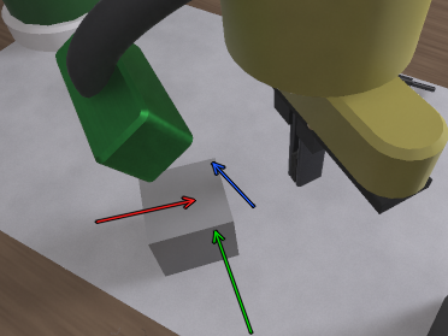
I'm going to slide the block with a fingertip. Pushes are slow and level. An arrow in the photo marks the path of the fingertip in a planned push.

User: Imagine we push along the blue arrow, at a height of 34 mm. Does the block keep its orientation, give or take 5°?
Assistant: No.
